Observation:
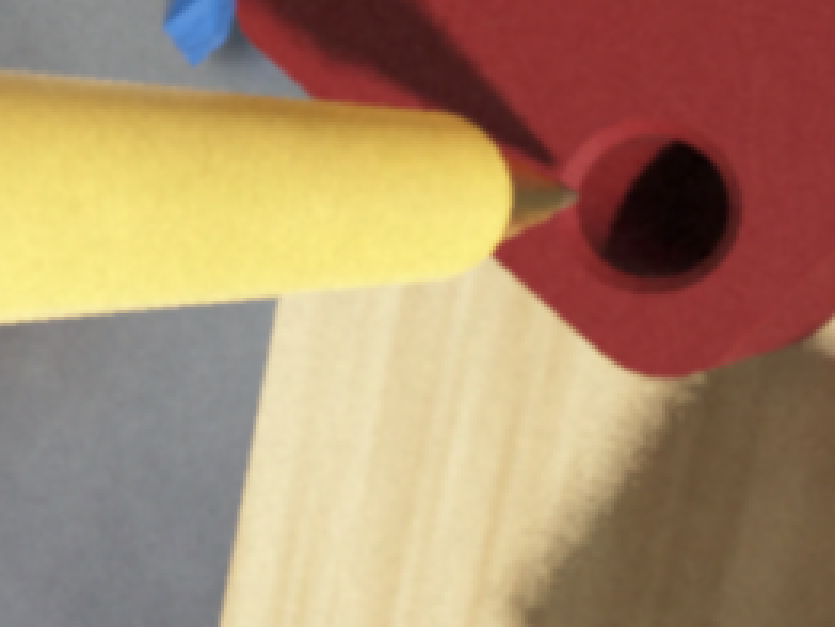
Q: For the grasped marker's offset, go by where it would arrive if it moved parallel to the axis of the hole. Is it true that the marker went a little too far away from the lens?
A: Yes

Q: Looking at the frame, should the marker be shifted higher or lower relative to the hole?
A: Lower

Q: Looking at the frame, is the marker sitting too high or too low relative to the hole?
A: Too high
